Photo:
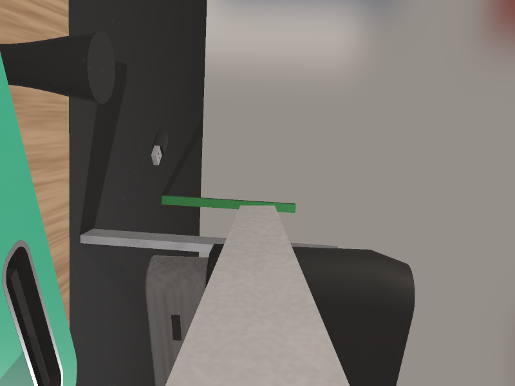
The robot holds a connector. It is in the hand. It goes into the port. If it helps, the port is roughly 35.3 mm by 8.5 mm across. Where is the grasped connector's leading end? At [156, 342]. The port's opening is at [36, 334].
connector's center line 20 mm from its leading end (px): [273, 347]
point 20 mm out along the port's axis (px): [151, 335]
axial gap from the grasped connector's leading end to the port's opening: 21.2 mm
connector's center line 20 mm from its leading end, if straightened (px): [273, 342]

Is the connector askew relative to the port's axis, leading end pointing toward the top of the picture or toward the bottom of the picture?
up

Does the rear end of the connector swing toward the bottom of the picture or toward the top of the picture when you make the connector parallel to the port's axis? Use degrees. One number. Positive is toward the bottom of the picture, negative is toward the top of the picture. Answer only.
-2.0

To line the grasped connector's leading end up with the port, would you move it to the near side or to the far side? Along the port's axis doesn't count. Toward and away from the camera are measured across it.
far side

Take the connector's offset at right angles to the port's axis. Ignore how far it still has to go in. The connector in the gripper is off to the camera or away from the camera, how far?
To the camera, 1.2 mm.
